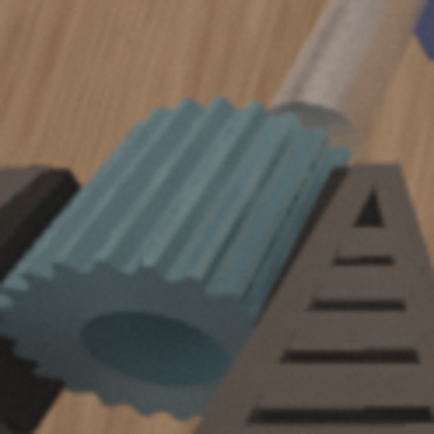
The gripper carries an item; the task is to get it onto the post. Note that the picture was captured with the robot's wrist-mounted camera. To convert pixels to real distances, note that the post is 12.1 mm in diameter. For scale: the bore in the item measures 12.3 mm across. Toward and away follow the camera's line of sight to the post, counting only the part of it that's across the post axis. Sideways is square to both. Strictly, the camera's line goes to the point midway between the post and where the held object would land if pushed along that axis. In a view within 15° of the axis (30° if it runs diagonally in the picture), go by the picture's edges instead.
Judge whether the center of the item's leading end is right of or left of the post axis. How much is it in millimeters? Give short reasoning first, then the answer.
Leading end at (255, 184), post at (314, 135)
Gap along the axis ≈ 8.9 mm
Pushed straight on, it lands at (286, 124)
Its miss has a component of 29.3 px left
Scale that way ≈ 8.92 px/mm
Offset = 29.3 / 8.92 = 3.3 mm
Answer: 3.3 mm left
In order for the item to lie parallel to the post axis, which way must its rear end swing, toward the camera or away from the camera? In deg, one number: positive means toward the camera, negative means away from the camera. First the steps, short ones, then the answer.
Leading end at (255, 184)
20 mm back along its center line: (156, 351)
If it were straight, that would be at (160, 361)
The difference has a component of 8.3 px toward the camera
At about 4.53 px/mm, that's 8.3 / 4.53 = 1.8 mm
Its rear end leans asin(1.8 / 20) = 5° that way, so its leading end points away from the camera
Answer: -5
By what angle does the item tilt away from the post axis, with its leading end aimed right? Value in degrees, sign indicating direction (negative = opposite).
2
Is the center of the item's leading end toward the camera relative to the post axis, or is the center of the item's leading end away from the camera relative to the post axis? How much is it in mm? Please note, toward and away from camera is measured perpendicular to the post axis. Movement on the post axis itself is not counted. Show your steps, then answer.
Leading end at (255, 184), post at (314, 135)
Gap along the axis ≈ 8.9 mm
Pushed straight on, it lands at (286, 124)
Its miss has a component of 0.7 px toward the camera
Scale that way ≈ 5.03 px/mm
Offset = 0.7 / 5.03 = 0.1 mm
Answer: 0.1 mm toward
